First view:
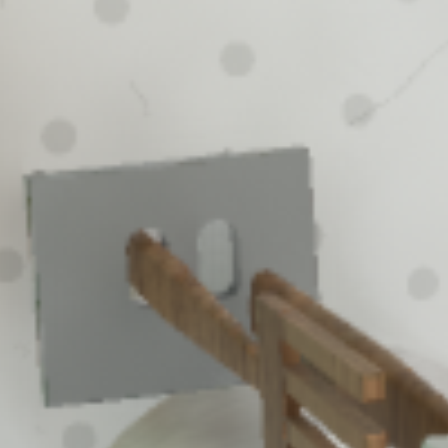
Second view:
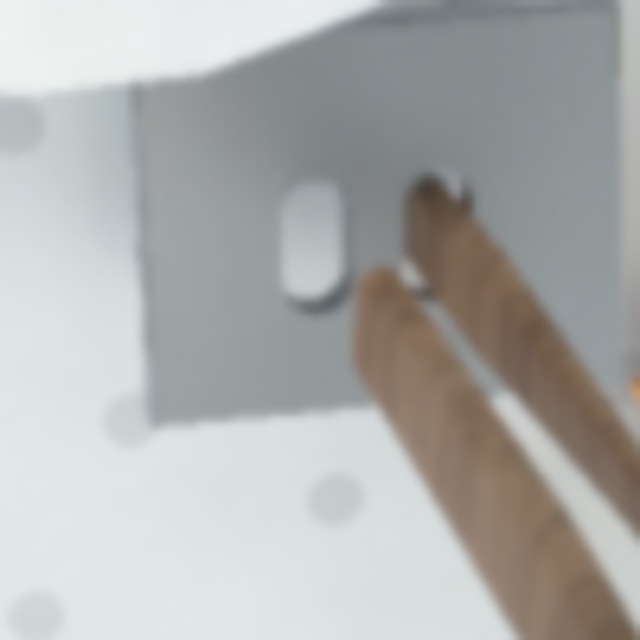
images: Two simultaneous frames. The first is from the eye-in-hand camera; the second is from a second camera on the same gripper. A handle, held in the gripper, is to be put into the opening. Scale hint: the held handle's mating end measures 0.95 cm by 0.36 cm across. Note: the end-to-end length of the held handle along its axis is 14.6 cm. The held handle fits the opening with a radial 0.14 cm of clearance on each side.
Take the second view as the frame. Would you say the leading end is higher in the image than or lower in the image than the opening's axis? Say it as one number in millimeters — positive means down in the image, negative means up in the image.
-1.8

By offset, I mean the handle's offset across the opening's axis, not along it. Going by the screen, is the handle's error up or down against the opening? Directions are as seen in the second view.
The error is up on the screen.

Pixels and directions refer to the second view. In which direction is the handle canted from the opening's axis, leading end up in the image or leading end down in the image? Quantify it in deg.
Down, 0.2°
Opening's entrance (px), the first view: (219, 260)
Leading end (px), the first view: (257, 299)
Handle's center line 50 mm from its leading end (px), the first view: (367, 382)
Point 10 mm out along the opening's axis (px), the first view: (234, 271)
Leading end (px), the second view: (367, 308)
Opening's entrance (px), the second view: (317, 248)
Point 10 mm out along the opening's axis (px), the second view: (340, 283)
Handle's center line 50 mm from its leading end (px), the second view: (527, 552)
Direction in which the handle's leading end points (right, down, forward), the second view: [0.03, -0.27, 0.96]
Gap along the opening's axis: 22.5 mm
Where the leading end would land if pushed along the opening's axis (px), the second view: (315, 228)
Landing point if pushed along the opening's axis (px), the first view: (221, 272)
